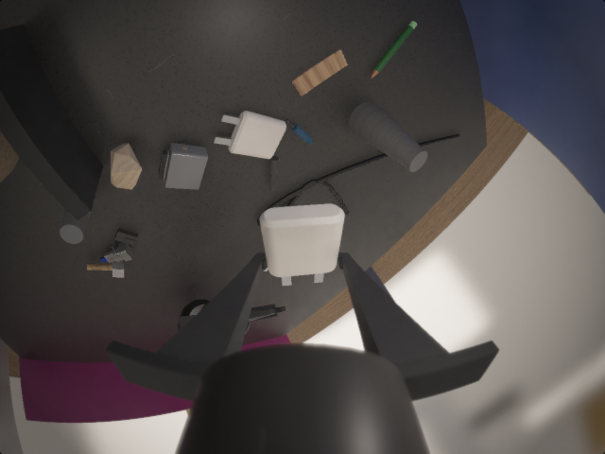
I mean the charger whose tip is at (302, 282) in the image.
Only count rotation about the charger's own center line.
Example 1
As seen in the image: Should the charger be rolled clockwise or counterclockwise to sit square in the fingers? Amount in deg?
clockwise, 7°
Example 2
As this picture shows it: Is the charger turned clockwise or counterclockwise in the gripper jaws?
counterclockwise
